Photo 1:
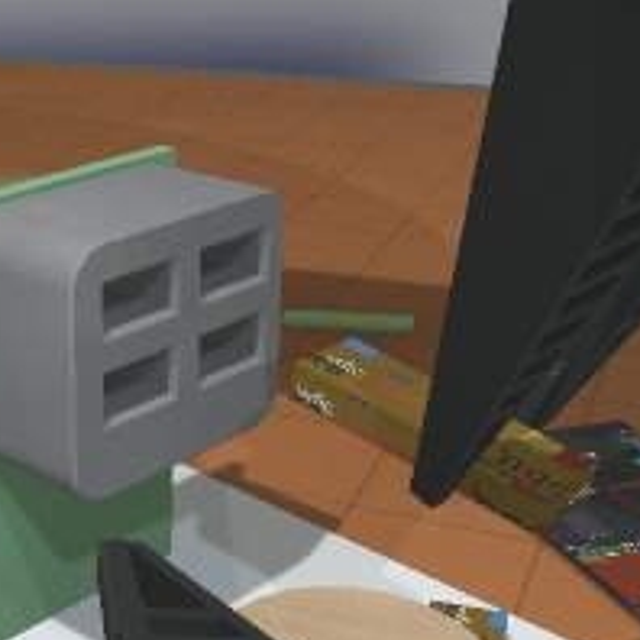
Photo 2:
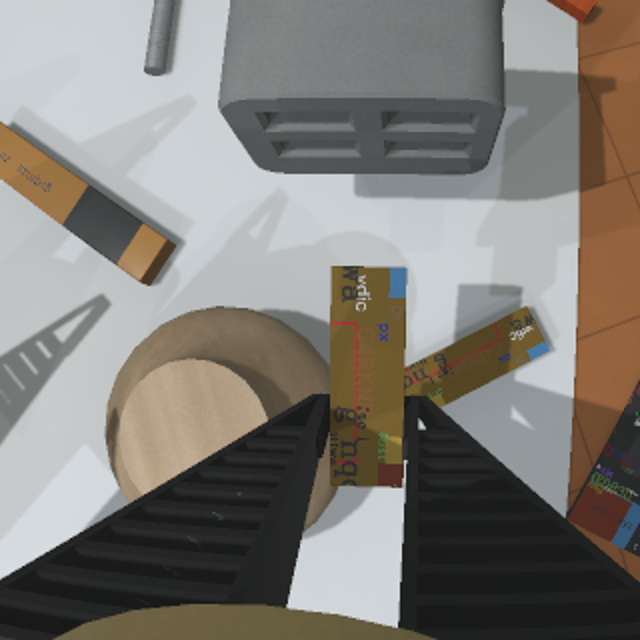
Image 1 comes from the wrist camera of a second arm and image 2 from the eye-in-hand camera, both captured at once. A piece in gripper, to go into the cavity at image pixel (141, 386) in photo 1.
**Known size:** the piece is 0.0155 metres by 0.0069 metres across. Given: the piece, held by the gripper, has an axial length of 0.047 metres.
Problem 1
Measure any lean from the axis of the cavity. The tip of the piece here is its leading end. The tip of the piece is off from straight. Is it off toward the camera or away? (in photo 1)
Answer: toward
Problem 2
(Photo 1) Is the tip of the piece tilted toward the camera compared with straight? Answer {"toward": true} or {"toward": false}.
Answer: {"toward": true}
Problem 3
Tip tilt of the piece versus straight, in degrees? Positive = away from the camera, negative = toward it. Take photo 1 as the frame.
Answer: -5.0°
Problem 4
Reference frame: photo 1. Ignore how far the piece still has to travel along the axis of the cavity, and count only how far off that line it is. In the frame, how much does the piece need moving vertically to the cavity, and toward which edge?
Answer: 14 mm, toward the bottom edge
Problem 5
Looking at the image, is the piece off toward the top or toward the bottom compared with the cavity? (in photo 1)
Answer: It's off toward the top of the image.
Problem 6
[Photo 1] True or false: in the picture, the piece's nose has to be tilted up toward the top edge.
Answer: False
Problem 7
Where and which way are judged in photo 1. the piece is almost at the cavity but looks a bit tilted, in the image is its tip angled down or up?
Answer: its tip is angled up.
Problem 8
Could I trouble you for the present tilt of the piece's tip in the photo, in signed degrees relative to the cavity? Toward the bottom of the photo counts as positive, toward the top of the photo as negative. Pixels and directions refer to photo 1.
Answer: -9.0°
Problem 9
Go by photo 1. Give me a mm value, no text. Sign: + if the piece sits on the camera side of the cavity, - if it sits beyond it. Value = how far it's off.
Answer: -8
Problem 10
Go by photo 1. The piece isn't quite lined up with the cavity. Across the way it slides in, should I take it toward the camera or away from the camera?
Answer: toward
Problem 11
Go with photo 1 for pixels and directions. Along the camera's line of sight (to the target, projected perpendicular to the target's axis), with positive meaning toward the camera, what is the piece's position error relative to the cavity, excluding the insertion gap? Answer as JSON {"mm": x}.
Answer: {"mm": -8}
